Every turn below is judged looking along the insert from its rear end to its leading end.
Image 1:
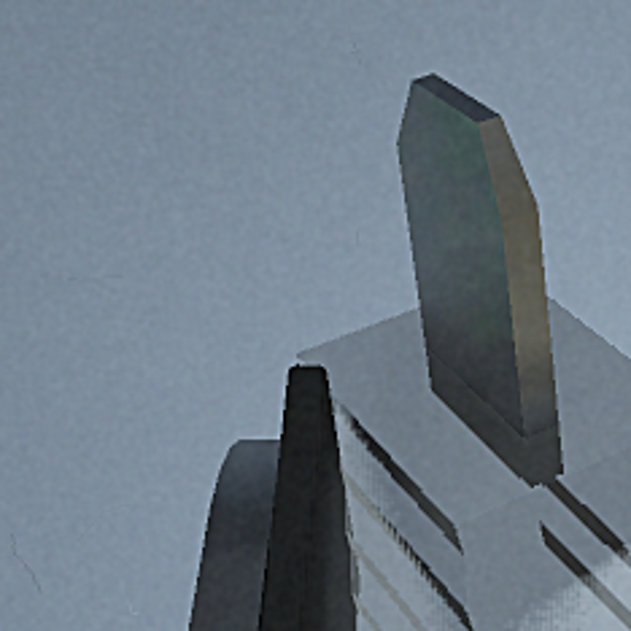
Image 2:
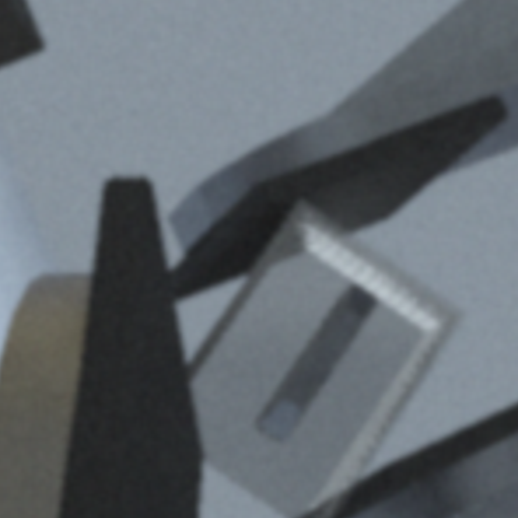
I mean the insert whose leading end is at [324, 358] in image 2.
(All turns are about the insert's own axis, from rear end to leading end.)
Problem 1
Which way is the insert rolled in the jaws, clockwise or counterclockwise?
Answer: clockwise
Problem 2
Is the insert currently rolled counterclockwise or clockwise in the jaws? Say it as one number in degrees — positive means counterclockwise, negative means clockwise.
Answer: -30.7
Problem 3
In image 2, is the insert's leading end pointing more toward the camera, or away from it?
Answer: toward
